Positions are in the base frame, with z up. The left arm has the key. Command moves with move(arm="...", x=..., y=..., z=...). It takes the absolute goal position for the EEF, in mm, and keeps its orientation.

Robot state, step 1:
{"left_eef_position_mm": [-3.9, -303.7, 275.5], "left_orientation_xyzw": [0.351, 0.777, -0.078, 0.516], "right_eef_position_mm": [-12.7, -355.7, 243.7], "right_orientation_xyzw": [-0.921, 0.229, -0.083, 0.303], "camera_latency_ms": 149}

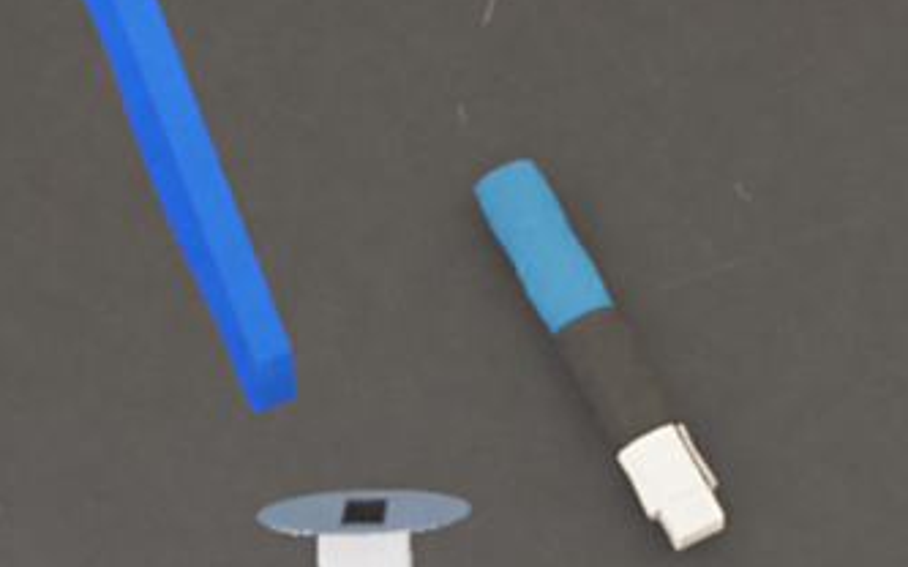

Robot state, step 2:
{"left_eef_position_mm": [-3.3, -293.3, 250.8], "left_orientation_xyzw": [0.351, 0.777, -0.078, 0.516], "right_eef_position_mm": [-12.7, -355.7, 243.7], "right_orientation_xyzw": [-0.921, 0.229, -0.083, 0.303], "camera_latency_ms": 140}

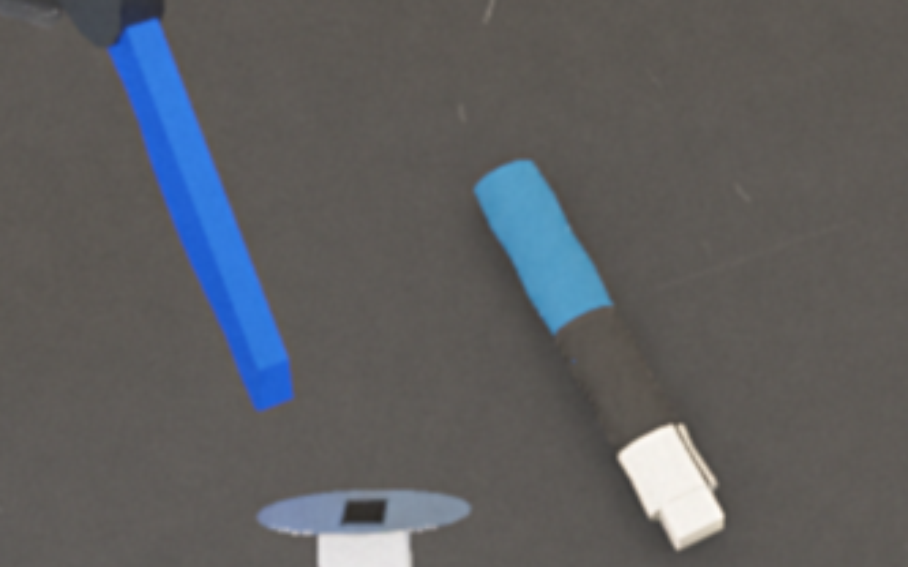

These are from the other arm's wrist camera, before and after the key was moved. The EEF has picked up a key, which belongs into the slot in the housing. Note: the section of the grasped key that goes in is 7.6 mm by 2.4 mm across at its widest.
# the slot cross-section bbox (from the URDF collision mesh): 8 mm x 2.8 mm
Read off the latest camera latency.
140 ms
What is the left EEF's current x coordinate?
-3.3
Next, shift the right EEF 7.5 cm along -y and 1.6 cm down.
move(arm="right", x=-12.7, y=-430.7, z=227.7)
